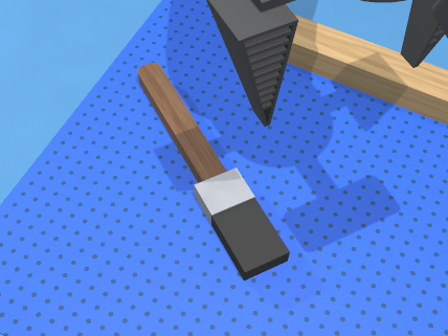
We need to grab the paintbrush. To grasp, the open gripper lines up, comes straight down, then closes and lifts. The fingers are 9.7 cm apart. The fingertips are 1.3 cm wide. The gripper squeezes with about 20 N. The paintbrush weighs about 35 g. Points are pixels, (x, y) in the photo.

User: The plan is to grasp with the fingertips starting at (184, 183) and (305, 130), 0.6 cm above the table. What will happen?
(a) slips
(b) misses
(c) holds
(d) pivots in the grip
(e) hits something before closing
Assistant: c
